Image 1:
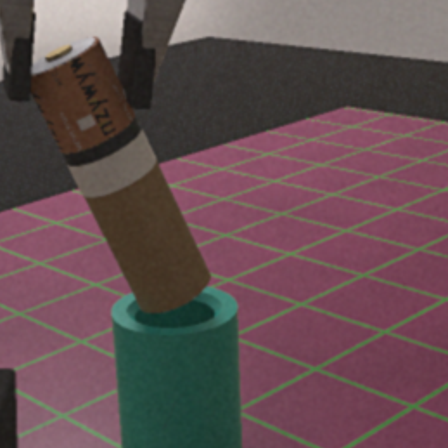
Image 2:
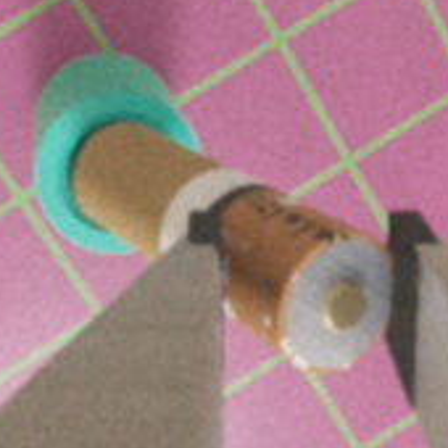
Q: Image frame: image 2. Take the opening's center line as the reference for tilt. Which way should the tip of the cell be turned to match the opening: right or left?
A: Right

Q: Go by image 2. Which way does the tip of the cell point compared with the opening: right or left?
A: Left

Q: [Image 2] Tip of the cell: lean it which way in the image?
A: Right

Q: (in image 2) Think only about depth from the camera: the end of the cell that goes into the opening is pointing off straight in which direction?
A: Toward the camera

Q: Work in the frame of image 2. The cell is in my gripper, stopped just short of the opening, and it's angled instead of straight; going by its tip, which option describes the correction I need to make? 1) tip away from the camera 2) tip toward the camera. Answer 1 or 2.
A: 1

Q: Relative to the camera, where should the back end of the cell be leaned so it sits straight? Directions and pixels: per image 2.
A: Toward the camera

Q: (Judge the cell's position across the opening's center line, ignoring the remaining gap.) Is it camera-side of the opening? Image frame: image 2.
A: Yes.

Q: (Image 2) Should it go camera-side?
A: No.
